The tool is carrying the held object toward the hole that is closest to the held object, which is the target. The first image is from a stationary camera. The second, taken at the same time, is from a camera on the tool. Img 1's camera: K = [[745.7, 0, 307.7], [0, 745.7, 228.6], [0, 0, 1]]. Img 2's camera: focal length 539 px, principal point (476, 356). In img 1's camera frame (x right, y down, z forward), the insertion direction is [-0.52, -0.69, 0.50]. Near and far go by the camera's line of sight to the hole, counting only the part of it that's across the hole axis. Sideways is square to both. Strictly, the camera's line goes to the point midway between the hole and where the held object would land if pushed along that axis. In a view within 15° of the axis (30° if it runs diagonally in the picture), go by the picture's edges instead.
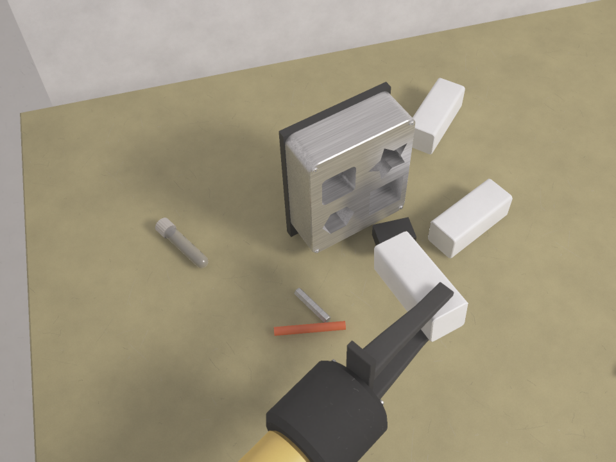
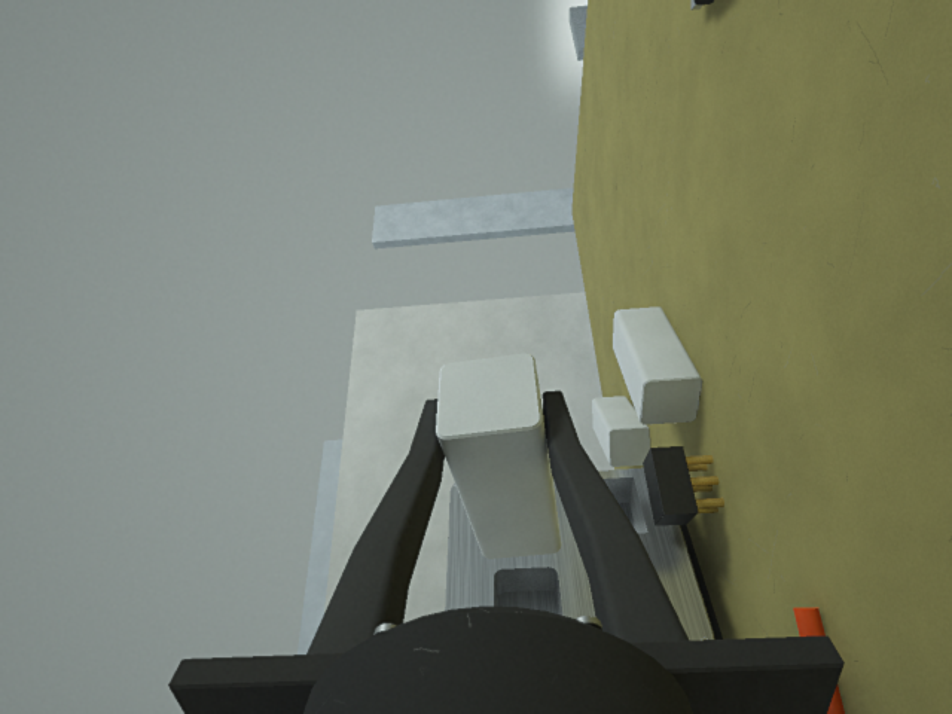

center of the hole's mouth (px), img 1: (339, 186)
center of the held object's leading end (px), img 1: (390, 250)
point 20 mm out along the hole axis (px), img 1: (351, 201)
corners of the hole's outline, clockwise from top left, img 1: (321, 182), (356, 165), (355, 190), (322, 206)
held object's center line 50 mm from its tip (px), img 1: (424, 292)
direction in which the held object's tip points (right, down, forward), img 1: [-0.48, -0.66, 0.58]
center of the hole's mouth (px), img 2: (527, 600)
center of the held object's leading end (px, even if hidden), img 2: (519, 520)
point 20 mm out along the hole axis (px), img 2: (526, 583)
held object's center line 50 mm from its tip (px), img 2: (502, 453)
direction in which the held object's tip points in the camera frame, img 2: [0.18, 0.70, 0.69]
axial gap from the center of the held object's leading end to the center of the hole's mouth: 81.3 mm
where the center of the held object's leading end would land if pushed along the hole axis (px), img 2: (526, 601)
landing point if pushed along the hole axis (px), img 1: (338, 186)
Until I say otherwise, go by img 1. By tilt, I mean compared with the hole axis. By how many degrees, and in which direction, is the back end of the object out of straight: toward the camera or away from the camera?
5°, toward the camera
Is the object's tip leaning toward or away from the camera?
It's leaning away from the camera.
